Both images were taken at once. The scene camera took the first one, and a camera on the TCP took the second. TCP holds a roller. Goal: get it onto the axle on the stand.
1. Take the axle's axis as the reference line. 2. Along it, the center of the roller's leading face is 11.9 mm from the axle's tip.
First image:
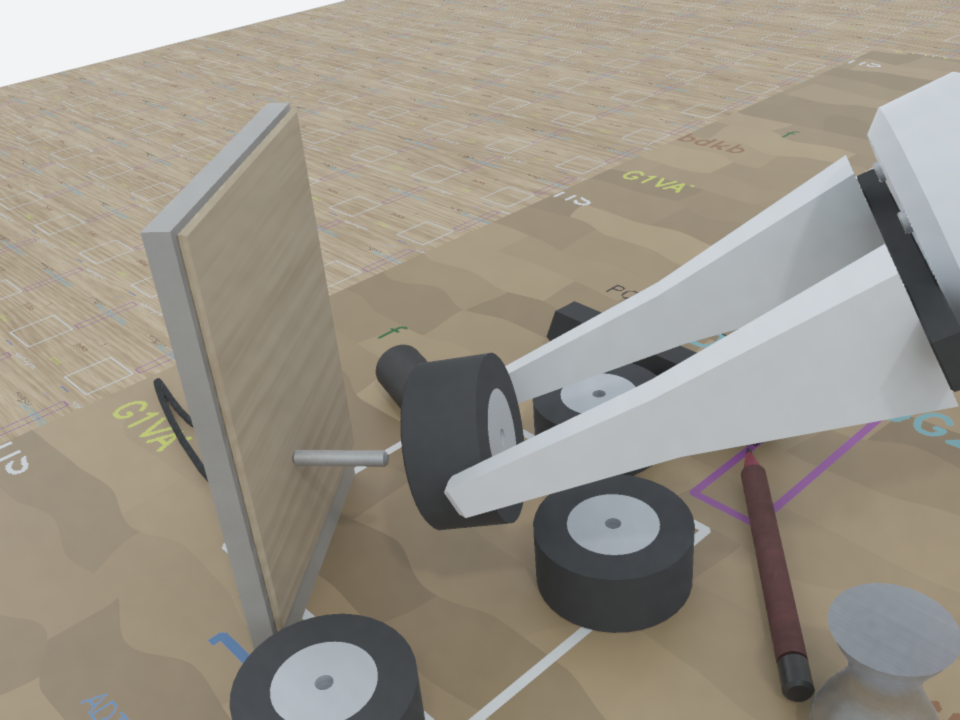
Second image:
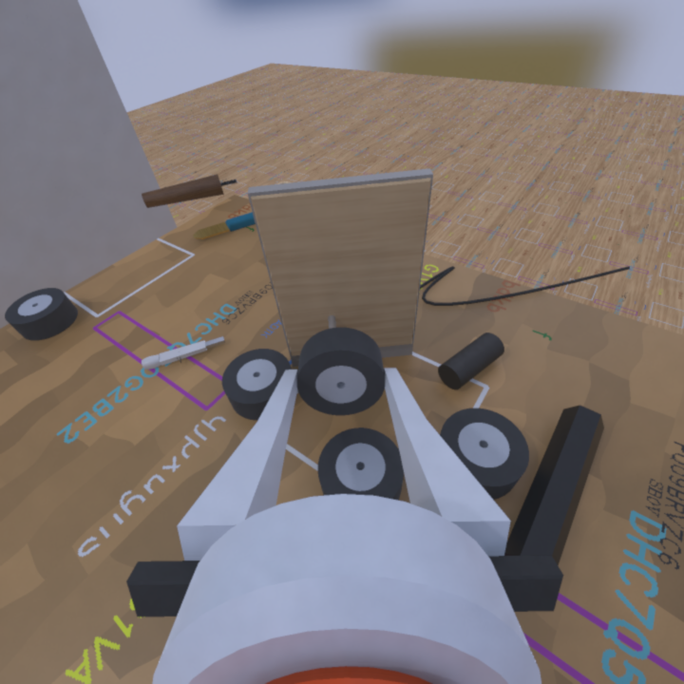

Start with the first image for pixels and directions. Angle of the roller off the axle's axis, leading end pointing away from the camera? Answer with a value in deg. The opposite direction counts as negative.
9
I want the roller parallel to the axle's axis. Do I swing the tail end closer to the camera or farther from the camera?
farther
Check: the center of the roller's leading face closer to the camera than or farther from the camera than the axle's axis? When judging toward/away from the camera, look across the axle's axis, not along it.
farther
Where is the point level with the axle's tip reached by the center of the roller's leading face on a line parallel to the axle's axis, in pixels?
(389, 445)
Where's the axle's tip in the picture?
(388, 458)
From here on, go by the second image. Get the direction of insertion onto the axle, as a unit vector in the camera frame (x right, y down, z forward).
[-0.07, -0.73, 0.67]
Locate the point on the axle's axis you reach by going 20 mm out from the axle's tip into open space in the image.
(336, 374)
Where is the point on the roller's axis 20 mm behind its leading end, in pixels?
(341, 384)
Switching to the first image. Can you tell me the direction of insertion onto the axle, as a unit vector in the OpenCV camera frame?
[-0.99, 0.00, 0.14]
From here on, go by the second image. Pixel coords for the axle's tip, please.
(334, 347)
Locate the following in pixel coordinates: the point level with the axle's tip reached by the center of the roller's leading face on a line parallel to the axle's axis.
(339, 344)
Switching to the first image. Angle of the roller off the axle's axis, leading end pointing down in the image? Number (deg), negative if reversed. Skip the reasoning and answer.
7
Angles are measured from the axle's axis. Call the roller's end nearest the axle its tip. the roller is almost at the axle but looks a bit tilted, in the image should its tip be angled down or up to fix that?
its tip should be angled up.
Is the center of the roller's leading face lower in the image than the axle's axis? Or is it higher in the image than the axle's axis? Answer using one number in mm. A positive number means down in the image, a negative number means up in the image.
-3.7
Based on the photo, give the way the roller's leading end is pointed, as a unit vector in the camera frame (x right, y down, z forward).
[-0.95, 0.14, 0.28]
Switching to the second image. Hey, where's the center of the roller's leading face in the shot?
(340, 360)
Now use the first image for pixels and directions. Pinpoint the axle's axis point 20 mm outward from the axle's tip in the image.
(458, 459)
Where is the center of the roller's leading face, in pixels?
(431, 445)
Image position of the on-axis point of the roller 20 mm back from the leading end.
(499, 437)
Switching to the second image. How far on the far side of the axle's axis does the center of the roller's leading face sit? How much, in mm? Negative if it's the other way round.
-2.4
